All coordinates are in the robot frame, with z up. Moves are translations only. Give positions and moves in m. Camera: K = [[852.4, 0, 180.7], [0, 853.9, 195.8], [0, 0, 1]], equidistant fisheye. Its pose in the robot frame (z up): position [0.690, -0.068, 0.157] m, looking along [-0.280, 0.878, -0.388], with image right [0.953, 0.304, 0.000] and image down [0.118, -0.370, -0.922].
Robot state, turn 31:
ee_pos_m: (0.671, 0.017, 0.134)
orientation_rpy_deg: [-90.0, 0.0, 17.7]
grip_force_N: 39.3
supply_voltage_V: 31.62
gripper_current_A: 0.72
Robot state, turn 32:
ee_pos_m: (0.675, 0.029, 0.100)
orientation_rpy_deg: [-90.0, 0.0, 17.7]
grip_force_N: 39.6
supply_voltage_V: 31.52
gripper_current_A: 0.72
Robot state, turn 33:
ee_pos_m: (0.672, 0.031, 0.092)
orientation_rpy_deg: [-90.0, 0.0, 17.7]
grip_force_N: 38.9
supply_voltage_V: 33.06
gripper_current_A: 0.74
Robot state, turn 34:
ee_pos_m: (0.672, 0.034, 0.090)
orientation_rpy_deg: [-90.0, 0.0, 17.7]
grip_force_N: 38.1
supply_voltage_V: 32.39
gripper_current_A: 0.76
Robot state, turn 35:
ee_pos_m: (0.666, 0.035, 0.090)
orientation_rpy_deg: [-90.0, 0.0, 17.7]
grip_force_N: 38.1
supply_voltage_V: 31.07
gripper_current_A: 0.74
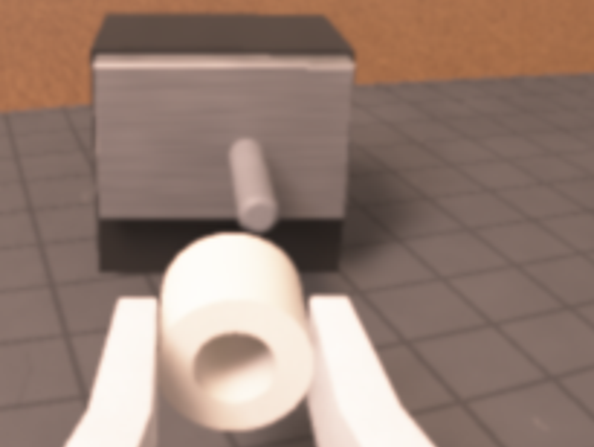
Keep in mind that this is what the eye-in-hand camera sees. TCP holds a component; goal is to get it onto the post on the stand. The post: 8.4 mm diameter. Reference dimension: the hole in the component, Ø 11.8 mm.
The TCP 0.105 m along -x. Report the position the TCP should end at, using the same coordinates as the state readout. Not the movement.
(0.561, 0.035, 0.090)
